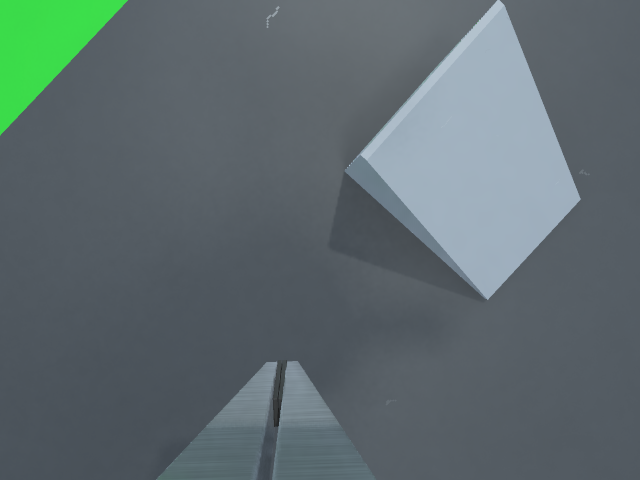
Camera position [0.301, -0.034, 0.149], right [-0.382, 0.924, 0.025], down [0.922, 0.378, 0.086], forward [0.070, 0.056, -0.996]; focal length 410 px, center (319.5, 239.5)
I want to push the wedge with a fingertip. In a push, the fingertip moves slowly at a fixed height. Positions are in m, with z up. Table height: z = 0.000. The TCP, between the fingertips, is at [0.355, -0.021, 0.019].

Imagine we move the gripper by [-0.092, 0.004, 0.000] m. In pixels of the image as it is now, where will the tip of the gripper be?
[407, 110]

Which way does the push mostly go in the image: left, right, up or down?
up

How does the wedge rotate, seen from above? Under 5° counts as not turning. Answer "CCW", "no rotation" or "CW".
CW

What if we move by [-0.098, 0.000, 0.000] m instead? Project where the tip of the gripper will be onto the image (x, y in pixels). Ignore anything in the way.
[402, 86]
